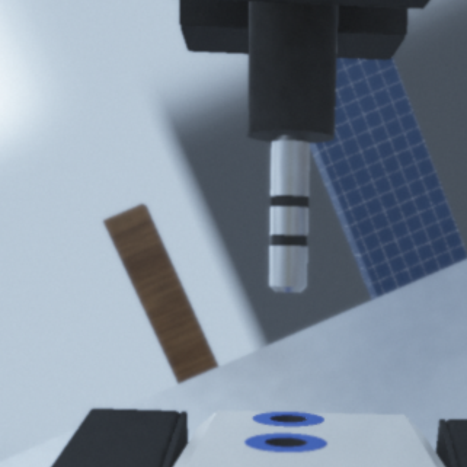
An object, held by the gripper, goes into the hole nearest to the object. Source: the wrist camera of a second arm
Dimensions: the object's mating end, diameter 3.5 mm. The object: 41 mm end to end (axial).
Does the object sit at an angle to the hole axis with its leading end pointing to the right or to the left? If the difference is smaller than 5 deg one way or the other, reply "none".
none

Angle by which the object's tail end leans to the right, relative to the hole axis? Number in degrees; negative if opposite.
0

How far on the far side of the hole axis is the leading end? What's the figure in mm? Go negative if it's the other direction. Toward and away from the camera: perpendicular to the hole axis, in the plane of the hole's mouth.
2.9

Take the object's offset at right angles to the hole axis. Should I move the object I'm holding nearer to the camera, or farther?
I should move it nearer.
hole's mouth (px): (286, 442)
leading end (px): (287, 291)
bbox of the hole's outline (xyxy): [264, 437, 307, 447]
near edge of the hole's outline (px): (285, 447)

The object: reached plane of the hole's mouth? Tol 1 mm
no
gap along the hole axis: 13.8 mm
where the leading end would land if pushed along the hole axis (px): (284, 435)
